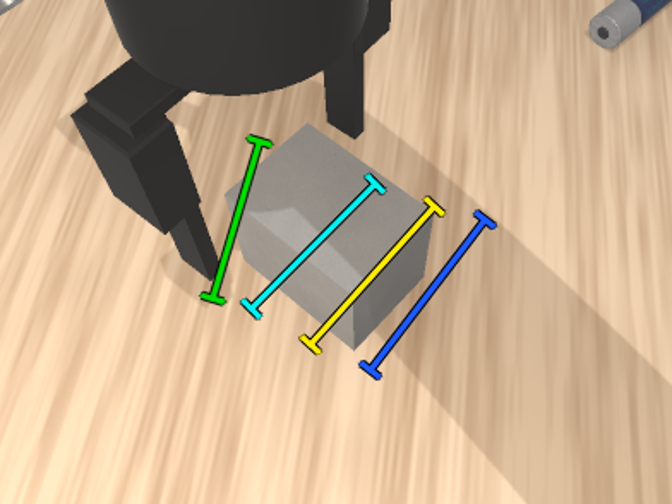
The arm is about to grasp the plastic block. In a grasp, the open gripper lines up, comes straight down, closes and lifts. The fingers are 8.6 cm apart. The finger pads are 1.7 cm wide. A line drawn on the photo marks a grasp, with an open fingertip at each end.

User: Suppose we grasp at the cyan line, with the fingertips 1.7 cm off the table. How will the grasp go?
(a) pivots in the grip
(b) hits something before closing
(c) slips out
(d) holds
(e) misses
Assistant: d
